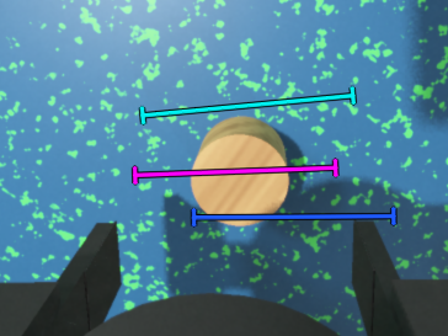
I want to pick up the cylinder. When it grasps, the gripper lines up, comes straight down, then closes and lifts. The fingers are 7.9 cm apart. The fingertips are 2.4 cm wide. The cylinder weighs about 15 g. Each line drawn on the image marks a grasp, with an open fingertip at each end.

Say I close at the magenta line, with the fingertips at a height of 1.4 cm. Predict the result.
It's held firmly, and lifts cleanly.
